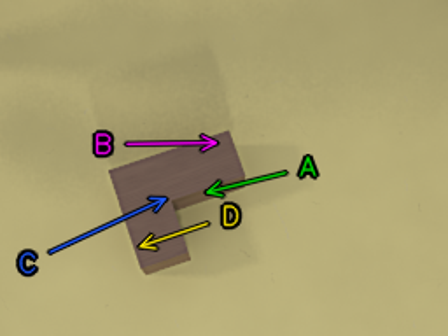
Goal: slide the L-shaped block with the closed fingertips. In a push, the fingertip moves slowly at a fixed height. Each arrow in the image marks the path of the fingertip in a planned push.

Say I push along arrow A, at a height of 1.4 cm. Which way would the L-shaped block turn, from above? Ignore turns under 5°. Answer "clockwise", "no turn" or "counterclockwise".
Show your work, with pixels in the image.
The push goes from [285, 172] to [207, 192].
In the image, it goes mostly left.
The center of mass is at [172, 197].
The push's line passes through the center of mass.
Pushing left, through the center of mass, slides it with almost no turn.
Answer: no turn
